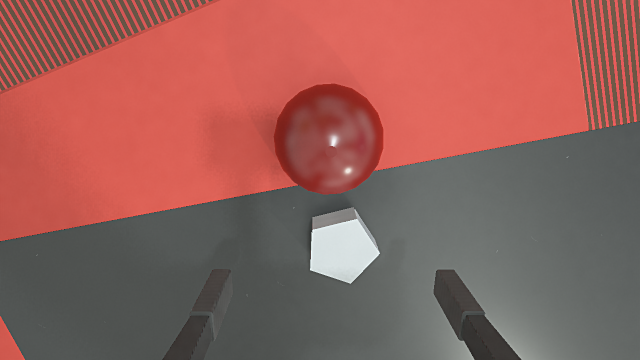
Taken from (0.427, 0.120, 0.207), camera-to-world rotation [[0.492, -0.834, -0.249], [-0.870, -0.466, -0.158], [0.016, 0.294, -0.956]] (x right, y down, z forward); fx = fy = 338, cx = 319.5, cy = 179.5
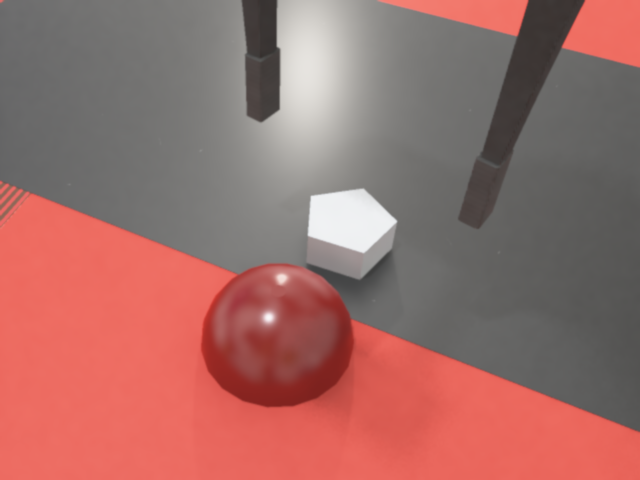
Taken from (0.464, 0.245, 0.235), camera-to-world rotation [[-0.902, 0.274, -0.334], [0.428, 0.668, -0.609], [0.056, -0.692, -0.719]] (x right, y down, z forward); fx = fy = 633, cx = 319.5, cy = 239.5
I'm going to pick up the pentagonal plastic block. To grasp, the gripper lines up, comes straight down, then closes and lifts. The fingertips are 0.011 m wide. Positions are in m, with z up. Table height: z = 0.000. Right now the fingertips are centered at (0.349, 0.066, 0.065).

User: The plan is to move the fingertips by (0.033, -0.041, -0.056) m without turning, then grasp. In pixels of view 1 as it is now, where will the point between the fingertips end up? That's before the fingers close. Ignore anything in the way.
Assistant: (410, 218)

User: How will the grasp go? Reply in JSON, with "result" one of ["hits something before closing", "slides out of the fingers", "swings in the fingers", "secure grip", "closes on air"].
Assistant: {"result": "hits something before closing"}
